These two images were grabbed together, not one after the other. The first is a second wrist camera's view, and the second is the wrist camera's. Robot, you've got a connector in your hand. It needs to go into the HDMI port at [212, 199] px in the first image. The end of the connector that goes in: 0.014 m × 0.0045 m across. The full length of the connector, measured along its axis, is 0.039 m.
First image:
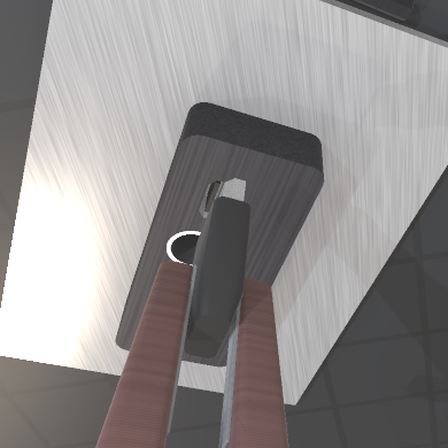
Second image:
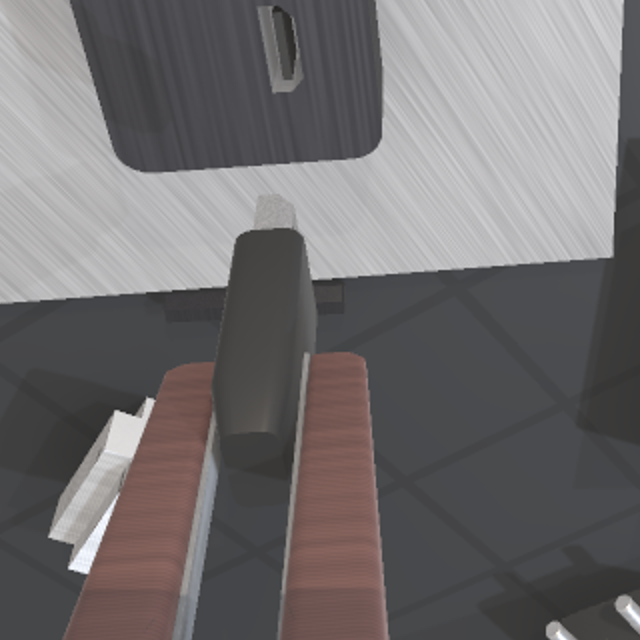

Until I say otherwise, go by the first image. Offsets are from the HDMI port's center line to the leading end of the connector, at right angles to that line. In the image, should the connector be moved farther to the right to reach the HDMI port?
No

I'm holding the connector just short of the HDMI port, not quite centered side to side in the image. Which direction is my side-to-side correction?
Leftward.

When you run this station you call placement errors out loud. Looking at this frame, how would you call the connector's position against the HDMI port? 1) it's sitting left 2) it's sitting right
2

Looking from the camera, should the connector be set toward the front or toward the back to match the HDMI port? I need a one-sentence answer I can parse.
It should be set toward the back.

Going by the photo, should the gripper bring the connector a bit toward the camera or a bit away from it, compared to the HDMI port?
A bit away from the camera, 17 mm.
